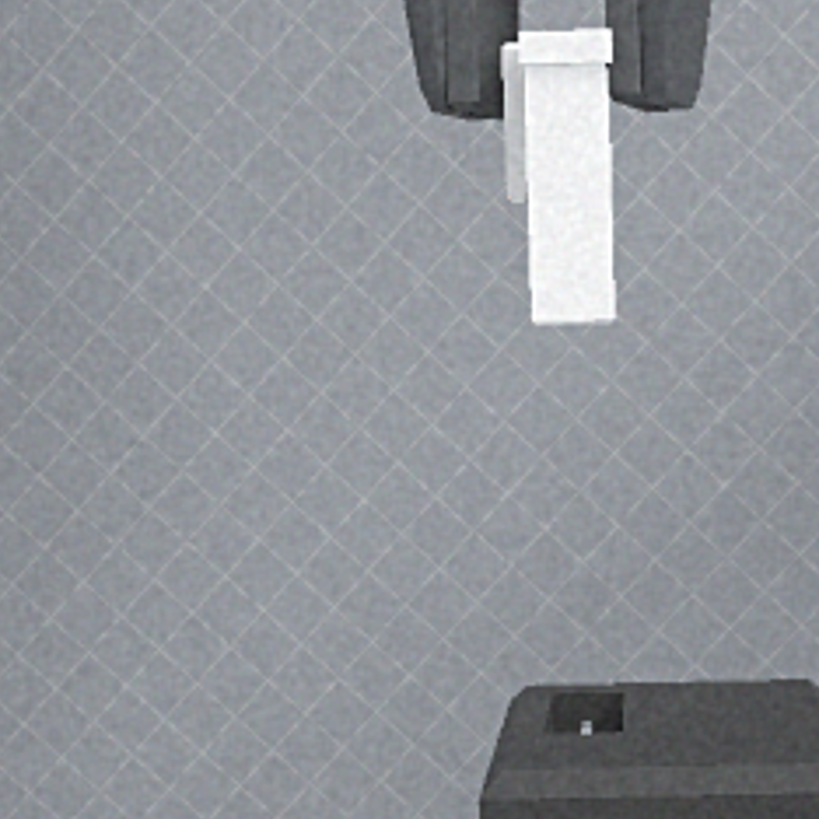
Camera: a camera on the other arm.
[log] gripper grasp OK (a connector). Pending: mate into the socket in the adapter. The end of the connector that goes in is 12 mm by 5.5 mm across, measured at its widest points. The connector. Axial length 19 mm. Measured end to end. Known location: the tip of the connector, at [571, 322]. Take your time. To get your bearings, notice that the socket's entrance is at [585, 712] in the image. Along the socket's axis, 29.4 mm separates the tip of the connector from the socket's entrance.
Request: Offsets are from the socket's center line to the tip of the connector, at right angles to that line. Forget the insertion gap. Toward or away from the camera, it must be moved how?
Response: Away from the camera

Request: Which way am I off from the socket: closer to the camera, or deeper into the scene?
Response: Closer to the camera.

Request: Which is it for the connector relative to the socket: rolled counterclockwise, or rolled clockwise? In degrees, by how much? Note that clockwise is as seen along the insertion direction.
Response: 4 deg counterclockwise

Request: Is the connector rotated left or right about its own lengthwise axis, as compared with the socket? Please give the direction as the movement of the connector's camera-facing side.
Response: Right

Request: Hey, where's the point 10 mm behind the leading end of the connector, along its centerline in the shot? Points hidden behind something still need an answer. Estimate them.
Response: [567, 178]

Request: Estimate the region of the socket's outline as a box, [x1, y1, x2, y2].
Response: [543, 692, 624, 733]

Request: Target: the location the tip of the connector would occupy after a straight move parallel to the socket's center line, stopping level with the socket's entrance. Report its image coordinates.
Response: [583, 728]

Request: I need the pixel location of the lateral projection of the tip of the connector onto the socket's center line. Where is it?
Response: [574, 321]

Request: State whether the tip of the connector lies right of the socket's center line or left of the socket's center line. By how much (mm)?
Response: 0.2 mm left

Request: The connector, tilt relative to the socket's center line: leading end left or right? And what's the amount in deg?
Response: 0 deg
